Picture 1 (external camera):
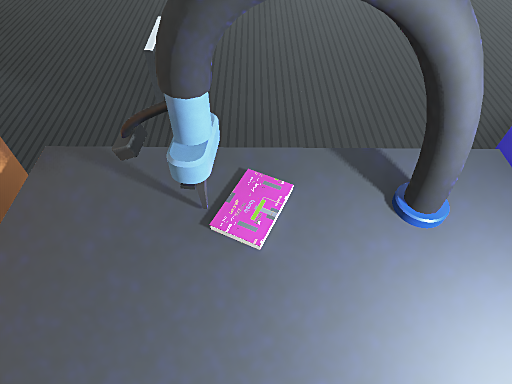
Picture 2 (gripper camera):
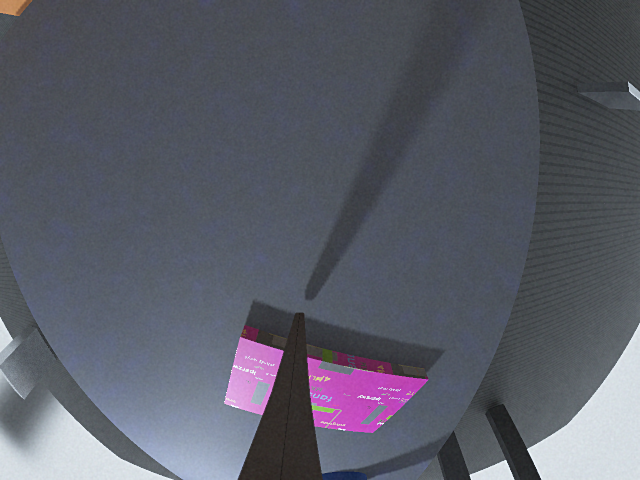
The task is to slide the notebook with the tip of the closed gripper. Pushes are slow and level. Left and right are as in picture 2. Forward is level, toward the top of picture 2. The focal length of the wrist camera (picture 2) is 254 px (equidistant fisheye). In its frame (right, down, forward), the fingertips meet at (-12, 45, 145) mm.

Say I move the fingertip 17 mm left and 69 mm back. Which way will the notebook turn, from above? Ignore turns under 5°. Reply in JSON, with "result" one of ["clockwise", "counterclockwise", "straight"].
{"result": "counterclockwise"}
